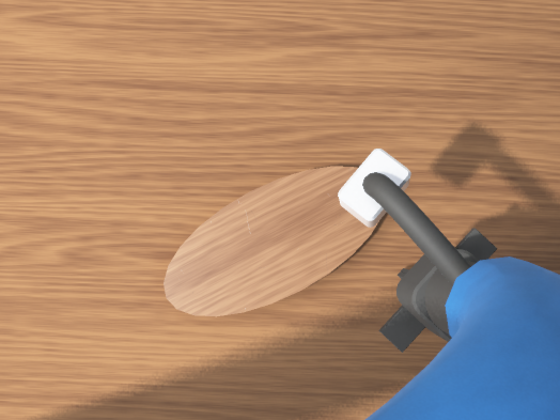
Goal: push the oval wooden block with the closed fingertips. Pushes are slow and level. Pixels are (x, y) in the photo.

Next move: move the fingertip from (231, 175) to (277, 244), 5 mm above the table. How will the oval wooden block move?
It slides along with almost no turn.
